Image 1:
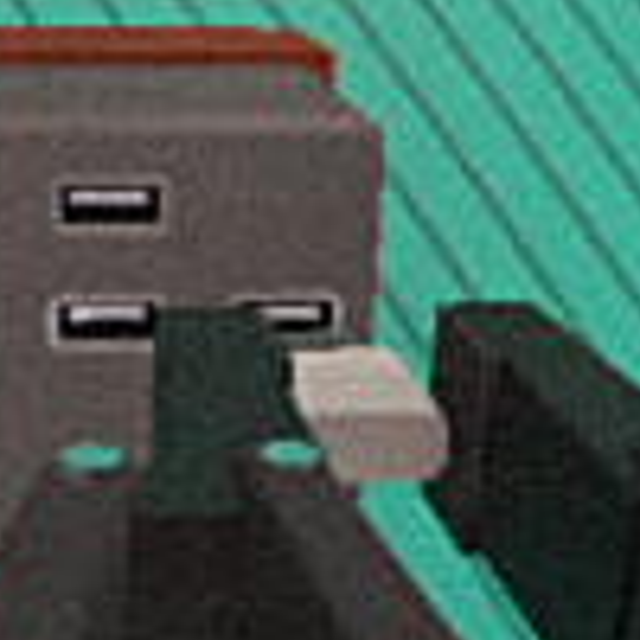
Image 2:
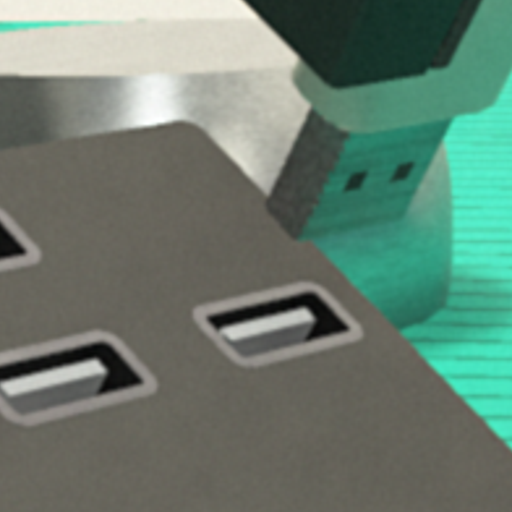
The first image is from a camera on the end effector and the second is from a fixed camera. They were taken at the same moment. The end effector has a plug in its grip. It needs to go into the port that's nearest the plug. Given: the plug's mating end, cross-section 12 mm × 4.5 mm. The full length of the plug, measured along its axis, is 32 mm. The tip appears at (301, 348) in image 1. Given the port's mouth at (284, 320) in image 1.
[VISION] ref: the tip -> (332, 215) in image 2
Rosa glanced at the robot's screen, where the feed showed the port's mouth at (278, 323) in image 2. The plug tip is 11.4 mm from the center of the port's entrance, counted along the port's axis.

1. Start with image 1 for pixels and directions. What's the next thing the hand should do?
It's lined up and straight, so push it straight in.
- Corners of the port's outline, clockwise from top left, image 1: (236, 301), (333, 300), (330, 338), (235, 339)
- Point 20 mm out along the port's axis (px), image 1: (316, 371)
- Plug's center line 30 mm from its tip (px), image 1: (357, 439)
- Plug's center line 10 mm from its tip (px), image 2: (382, 113)
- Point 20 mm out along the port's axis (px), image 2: (375, 128)
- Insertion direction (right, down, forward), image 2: [-0.39, 0.71, 0.59]
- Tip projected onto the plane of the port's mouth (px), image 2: (278, 323)
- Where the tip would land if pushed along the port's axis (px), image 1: (284, 320)
